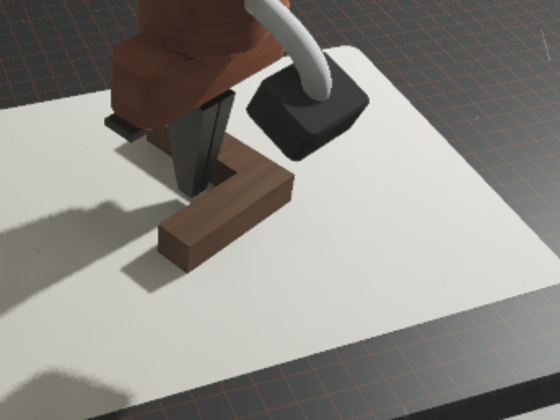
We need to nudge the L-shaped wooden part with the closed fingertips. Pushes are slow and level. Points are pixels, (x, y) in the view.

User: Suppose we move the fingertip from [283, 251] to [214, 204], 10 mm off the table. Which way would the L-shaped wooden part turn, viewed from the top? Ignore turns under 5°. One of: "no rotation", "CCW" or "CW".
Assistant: CW
